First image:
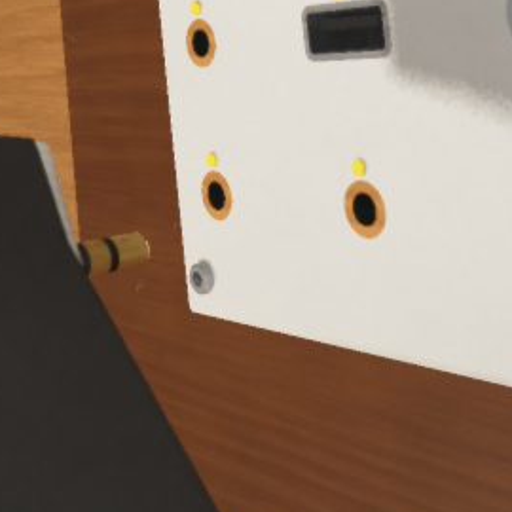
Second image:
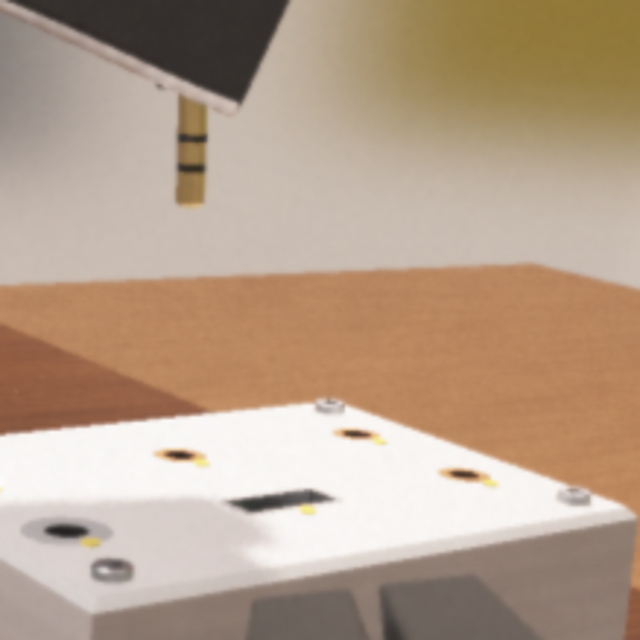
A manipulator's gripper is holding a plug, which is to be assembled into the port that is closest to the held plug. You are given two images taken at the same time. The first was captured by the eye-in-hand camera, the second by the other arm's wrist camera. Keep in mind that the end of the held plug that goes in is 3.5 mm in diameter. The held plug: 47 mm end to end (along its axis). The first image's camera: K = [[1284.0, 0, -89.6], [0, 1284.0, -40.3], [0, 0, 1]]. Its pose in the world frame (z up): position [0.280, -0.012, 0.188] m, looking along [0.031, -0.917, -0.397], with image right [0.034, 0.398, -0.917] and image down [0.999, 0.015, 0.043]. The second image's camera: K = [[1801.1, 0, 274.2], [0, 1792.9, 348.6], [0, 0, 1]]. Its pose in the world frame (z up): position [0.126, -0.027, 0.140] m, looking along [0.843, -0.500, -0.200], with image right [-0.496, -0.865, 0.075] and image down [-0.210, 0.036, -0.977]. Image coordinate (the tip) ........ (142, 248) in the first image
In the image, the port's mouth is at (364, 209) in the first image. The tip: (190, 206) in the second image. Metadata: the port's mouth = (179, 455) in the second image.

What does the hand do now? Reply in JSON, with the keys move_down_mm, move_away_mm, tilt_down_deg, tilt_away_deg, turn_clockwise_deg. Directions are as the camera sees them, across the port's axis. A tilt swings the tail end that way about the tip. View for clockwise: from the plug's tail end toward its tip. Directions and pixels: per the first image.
{"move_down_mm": -0.4, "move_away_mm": 0.6, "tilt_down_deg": -2, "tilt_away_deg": 2, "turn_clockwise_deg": 0}
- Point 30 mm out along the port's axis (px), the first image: (146, 243)
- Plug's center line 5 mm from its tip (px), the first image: (103, 255)
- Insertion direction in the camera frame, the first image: [0.92, -0.04, 0.40]
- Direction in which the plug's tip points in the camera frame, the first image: [0.90, -0.06, 0.43]
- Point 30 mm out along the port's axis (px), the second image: (195, 214)
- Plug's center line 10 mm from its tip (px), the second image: (192, 122)
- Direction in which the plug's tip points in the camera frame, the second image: [-0.04, 0.98, 0.20]
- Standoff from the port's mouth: 30.9 mm
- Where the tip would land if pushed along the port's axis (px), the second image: (173, 455)
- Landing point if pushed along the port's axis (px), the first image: (369, 212)
